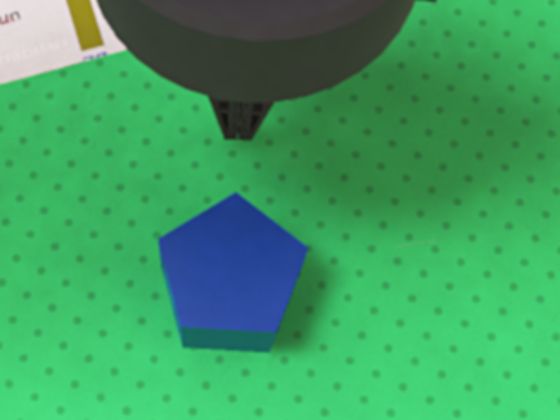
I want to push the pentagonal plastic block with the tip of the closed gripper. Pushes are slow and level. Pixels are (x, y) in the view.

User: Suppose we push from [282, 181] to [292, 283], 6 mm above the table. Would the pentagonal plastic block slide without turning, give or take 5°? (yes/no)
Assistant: no
